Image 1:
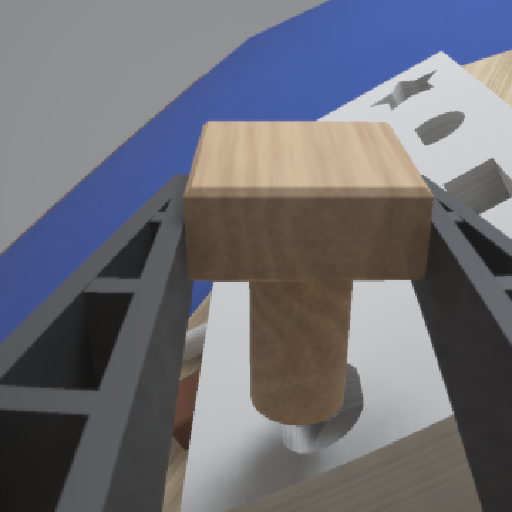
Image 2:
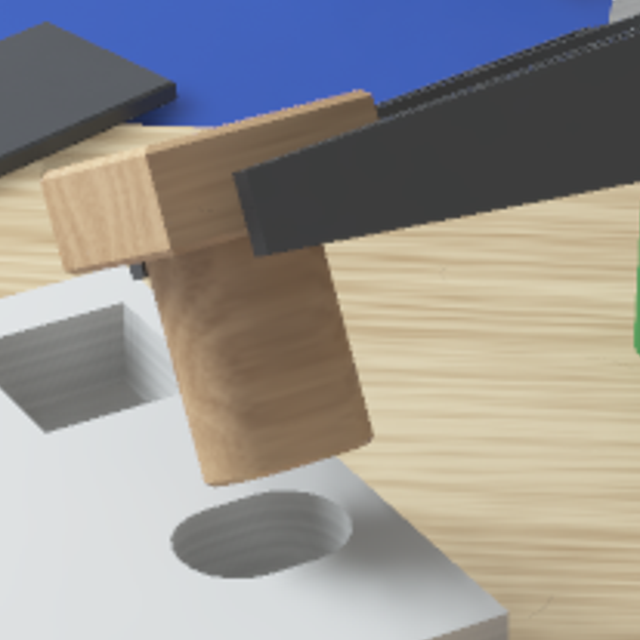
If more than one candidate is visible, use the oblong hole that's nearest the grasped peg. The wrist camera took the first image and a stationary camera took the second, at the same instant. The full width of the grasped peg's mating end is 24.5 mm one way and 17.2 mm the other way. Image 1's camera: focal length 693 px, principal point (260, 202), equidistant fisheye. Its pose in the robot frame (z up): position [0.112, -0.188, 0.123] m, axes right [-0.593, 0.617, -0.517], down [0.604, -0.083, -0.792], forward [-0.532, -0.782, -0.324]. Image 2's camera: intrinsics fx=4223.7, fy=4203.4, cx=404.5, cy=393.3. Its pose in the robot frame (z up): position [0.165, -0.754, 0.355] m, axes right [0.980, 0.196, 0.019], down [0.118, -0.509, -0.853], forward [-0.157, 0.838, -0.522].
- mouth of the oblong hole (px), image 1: (320, 405)
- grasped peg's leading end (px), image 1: (296, 386)
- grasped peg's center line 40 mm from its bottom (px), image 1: (302, 187)
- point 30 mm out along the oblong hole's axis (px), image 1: (241, 295)
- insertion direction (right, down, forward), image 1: [0.52, 0.79, 0.32]
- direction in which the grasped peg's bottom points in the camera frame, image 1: [0.00, 0.92, 0.39]
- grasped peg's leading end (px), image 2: (290, 464)
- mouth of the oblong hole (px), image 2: (261, 534)
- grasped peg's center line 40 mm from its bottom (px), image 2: (214, 177)
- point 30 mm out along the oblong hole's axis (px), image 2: (261, 344)
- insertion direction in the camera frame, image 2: [-0.02, 0.85, 0.52]
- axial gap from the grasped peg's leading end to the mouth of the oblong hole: 9.9 mm
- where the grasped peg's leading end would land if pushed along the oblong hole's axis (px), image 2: (290, 525)
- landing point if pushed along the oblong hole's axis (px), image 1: (321, 420)

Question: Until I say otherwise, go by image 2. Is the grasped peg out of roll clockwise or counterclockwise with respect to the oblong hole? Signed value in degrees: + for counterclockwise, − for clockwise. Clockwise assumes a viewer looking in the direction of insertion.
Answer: 1

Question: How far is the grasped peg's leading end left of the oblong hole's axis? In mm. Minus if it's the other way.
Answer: -3.9

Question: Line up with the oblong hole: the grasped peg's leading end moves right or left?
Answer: left

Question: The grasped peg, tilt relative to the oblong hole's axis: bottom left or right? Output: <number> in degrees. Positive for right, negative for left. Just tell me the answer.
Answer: 15

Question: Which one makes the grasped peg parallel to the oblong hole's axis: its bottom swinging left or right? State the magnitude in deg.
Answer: left, 15°

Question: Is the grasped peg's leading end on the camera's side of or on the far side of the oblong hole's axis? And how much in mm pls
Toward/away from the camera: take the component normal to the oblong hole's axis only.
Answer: far side, 2.1 mm

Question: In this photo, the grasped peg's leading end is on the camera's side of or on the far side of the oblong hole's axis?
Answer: far side

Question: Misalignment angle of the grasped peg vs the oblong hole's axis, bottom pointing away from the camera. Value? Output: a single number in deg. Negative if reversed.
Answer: -28

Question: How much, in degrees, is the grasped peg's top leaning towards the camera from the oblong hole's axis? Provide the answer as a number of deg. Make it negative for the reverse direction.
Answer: -28
